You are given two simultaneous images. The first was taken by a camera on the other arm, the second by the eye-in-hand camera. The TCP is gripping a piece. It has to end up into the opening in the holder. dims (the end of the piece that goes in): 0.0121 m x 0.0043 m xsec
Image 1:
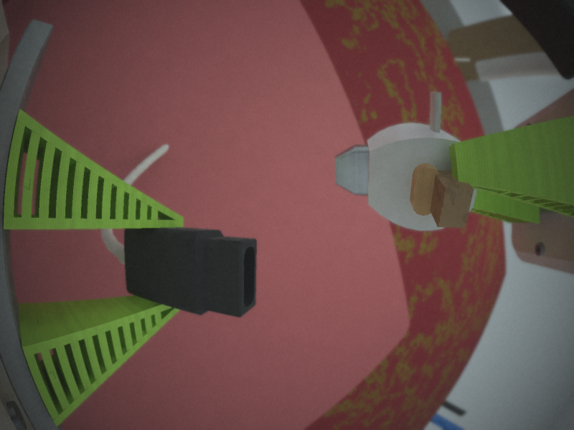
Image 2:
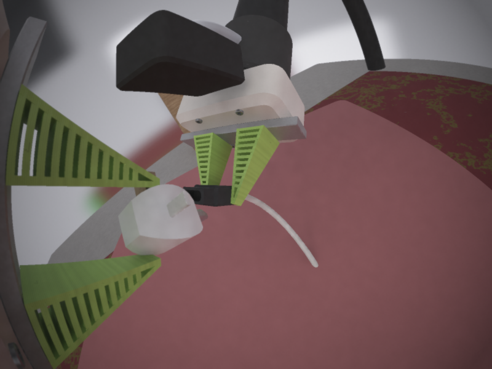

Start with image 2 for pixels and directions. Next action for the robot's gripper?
Twist the piece 31° clockwise, as seen from its tail end. Shift the piece 11 mm toward the top of the picture and 24 mm further from the camera. Then slide it straight in.

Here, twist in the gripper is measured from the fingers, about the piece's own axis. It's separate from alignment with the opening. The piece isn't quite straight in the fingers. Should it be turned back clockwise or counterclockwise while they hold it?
It should be turned back clockwise, 31 degrees.
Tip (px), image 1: [335, 170]
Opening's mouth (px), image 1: [249, 277]
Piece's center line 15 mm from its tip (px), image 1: [398, 171]
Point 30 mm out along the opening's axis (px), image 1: [387, 287]
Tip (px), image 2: [202, 218]
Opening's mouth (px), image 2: [192, 195]
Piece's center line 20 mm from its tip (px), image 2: [162, 222]
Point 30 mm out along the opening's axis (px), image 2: [145, 196]
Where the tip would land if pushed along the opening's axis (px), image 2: [228, 214]
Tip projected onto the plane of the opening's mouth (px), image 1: [264, 170]
